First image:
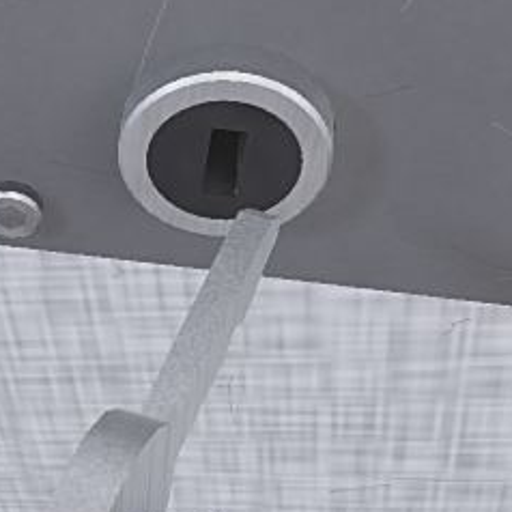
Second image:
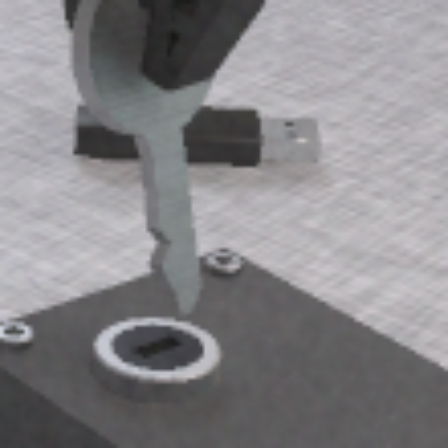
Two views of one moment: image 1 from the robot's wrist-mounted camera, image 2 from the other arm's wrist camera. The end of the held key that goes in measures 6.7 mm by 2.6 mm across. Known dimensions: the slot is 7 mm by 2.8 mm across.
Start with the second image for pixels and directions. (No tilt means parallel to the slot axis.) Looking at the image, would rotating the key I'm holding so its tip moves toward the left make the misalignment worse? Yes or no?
No
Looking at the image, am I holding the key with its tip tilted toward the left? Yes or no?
No
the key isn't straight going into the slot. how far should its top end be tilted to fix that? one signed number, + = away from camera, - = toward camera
-12°
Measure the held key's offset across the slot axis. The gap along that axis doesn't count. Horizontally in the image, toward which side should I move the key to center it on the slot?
The left.
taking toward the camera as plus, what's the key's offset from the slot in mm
+2 mm
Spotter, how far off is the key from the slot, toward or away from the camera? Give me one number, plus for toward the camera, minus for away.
+2 mm
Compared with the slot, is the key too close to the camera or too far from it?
Too close
